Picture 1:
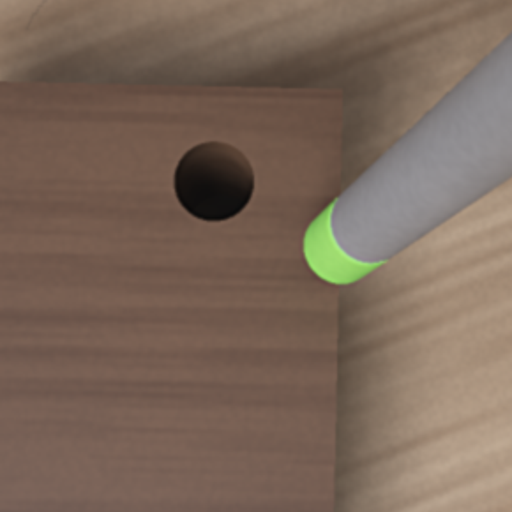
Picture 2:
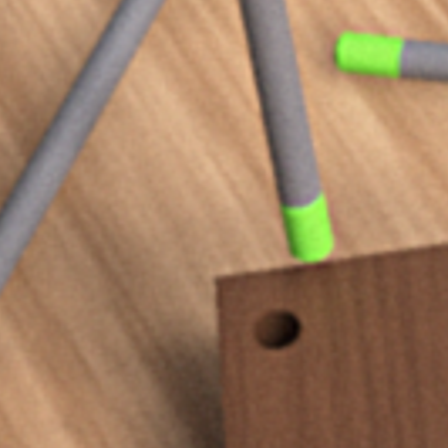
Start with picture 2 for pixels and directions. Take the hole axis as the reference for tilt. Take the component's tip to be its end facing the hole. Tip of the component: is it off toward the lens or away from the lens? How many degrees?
Toward the lens, 10.2°
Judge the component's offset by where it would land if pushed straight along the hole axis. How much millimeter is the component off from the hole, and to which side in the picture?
8.2 mm to the right
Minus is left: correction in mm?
-8.2 mm
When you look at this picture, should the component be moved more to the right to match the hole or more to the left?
left
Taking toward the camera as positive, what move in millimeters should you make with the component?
11.6 mm
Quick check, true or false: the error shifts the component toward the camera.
False
